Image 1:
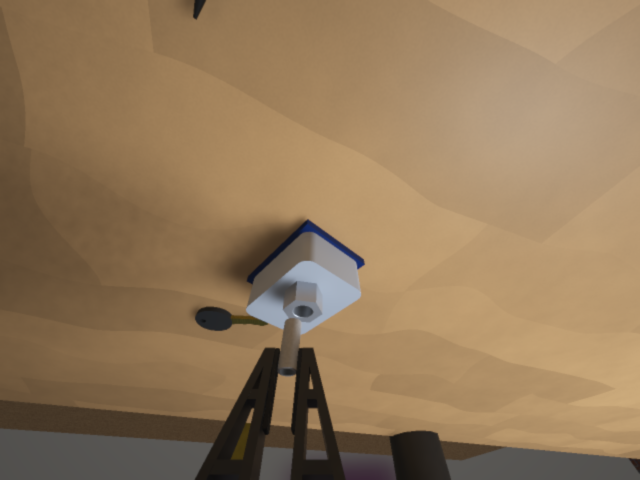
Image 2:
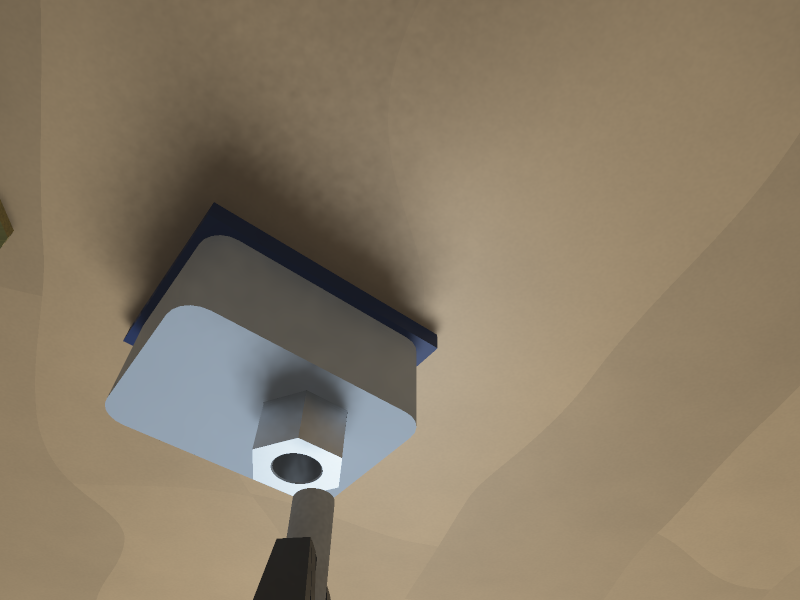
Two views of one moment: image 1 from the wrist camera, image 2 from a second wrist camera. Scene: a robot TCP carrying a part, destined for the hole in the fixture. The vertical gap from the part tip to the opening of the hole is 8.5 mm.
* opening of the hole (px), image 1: (302, 311)
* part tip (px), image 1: (293, 323)
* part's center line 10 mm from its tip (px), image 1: (290, 346)
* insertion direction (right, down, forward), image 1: [-0.02, -0.64, 0.77]
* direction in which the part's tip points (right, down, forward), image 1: [0.00, -0.62, 0.78]
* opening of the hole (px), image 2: (296, 468)
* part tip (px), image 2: (313, 500)
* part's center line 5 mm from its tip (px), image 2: (310, 528)
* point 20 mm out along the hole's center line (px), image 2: (277, 579)
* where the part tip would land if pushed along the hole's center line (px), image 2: (319, 457)
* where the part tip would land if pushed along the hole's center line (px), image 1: (294, 305)
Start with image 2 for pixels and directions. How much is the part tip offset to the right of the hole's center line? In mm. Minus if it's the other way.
3.7
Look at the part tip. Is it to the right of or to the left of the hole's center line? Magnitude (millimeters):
3.7 mm right
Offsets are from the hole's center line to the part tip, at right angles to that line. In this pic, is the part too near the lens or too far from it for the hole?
Too near
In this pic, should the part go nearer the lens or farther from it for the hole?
Farther
